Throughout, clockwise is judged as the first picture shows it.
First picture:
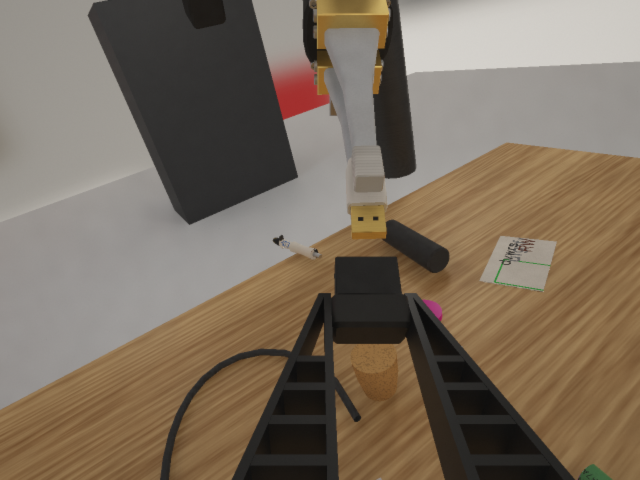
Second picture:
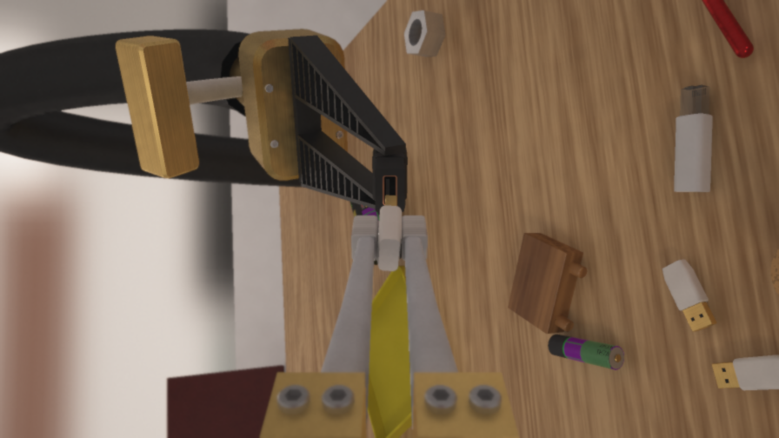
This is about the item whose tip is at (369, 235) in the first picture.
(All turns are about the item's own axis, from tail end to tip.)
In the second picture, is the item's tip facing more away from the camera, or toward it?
Away
